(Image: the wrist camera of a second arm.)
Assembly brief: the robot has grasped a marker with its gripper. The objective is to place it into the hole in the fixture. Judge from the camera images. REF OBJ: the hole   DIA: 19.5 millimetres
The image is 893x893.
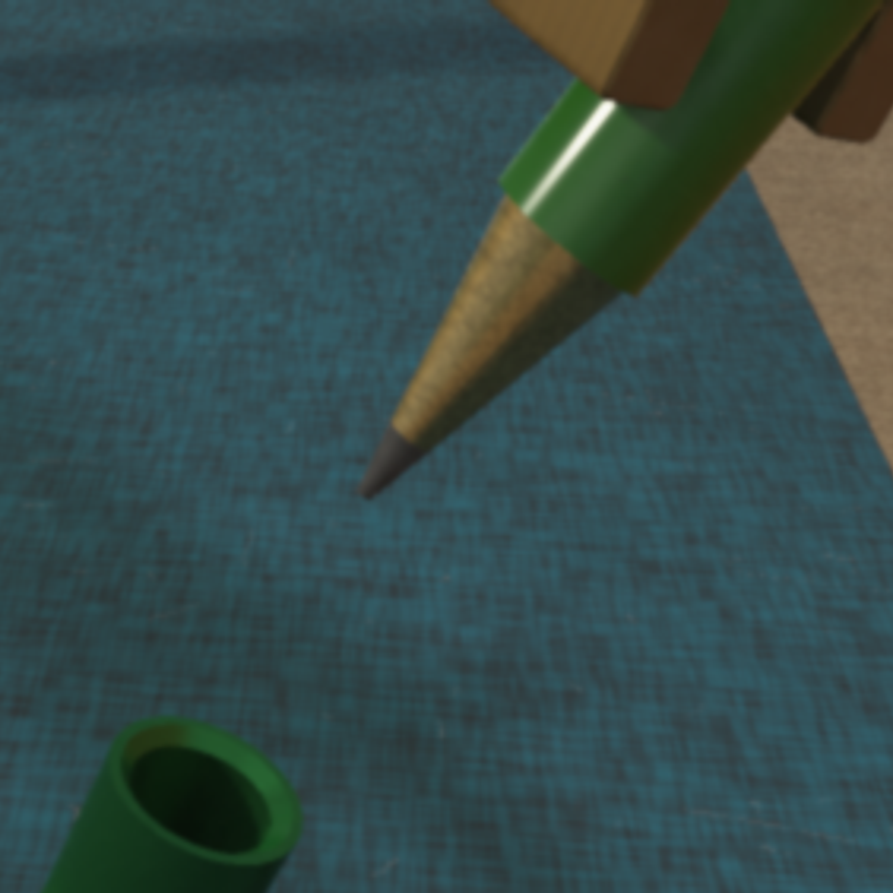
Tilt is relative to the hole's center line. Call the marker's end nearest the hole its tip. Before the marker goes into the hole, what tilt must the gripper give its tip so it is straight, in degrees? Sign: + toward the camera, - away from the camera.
-9°

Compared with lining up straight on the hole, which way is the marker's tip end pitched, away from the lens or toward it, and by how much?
Toward the lens, 9°

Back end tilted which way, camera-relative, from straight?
Away from the camera.

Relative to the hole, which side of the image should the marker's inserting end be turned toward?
Right
